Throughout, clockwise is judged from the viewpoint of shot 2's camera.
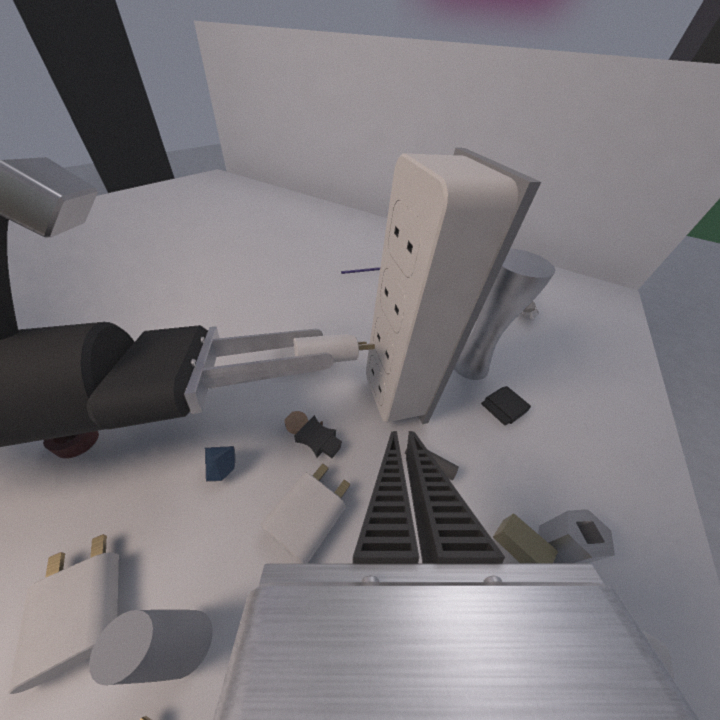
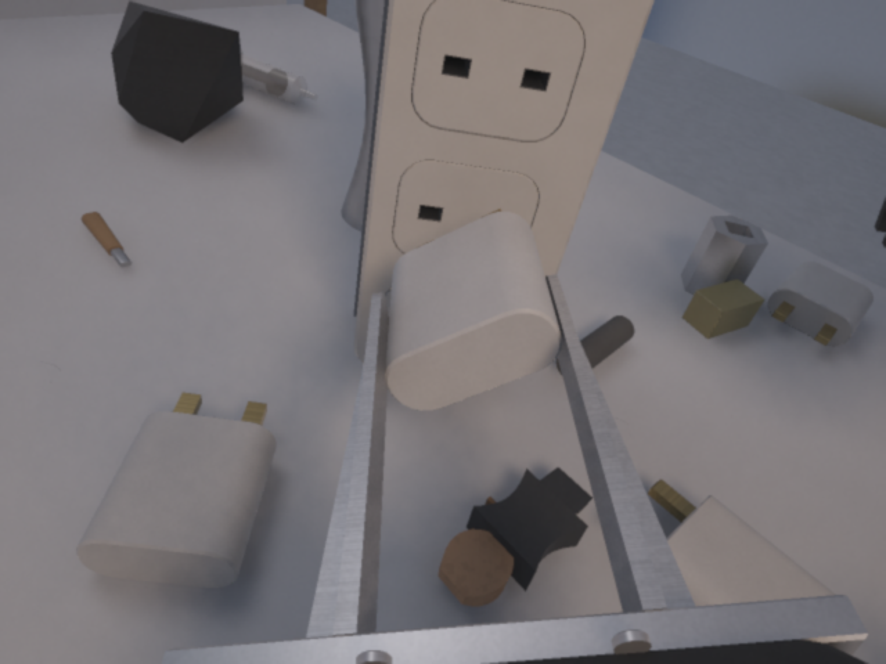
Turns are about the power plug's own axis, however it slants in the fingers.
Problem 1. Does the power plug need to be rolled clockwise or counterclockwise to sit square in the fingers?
Clockwise

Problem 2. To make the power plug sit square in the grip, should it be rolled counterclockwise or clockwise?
Clockwise

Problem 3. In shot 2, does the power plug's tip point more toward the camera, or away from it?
Away
